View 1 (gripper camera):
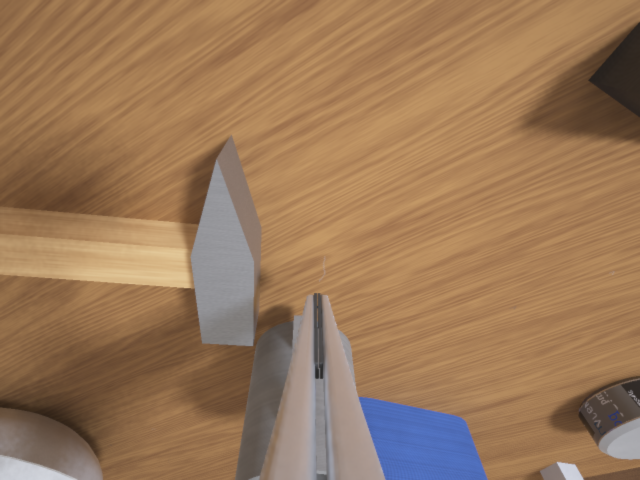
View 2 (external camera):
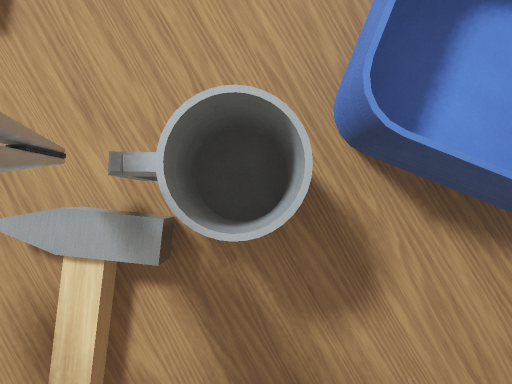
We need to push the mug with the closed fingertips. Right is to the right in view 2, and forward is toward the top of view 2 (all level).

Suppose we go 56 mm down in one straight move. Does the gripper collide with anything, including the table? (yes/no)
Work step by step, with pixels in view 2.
Path of the gripper's tip: (57, 156) to (100, 165)
Height above the table: 47 mm to -9 mm
After 49 mm, a finger hits the table at (102, 162).
Answer: yes
